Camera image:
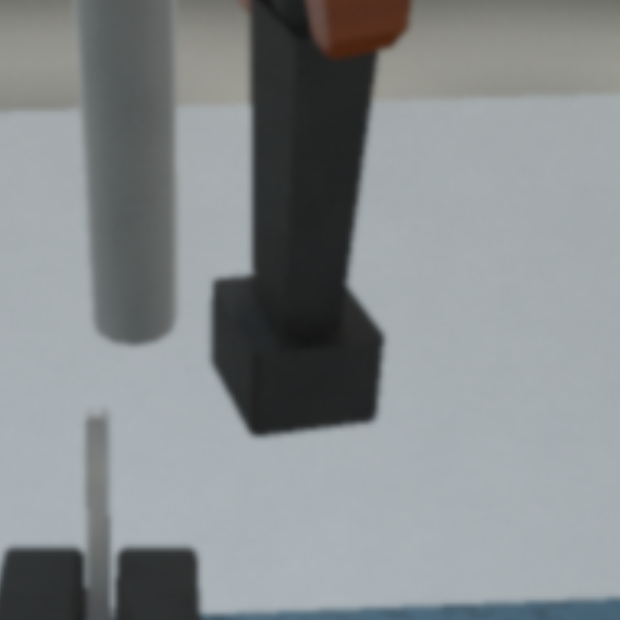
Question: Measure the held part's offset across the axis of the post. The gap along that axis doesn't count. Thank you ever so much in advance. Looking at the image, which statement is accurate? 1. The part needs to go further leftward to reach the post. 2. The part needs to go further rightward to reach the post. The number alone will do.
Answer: 1
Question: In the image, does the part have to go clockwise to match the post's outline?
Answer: Yes.
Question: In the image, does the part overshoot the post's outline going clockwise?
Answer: No.
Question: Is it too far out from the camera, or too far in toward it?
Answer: Too far in toward the camera, 9 mm.
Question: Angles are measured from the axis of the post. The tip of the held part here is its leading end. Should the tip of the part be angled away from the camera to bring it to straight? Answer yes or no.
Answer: no
